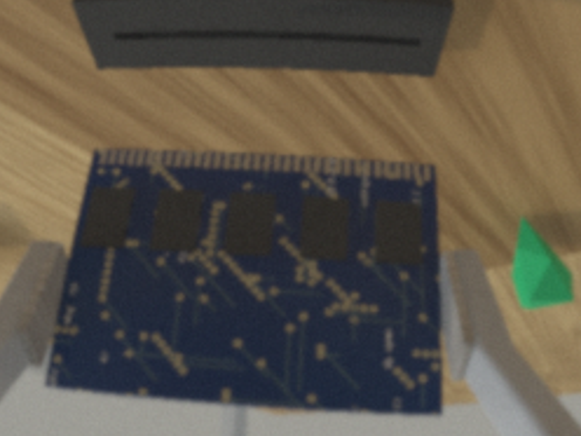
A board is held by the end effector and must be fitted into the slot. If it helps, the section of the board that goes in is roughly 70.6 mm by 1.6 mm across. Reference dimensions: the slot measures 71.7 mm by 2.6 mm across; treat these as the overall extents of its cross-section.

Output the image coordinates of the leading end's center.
(261, 155)

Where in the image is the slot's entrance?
(264, 35)

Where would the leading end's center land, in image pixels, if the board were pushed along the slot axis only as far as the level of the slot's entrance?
(271, 37)

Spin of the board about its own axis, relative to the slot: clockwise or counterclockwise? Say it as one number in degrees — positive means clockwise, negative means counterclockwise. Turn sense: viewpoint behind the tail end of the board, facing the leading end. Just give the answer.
0.1

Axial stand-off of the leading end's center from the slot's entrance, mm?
32 mm

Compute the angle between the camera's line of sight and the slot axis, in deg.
47.4 deg

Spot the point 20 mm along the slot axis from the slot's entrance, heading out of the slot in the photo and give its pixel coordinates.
(258, 104)

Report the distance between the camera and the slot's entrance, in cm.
14.7 cm

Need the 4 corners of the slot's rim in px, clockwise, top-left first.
(114, 32), (420, 39), (418, 46), (116, 40)

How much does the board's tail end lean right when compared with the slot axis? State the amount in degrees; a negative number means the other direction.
-1.3

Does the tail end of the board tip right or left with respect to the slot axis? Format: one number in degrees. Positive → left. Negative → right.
1.3

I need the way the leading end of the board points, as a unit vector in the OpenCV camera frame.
[0.06, -0.92, 0.38]

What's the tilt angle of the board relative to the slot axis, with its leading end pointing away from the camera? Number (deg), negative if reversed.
1.5

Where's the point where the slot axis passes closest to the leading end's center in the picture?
(253, 152)
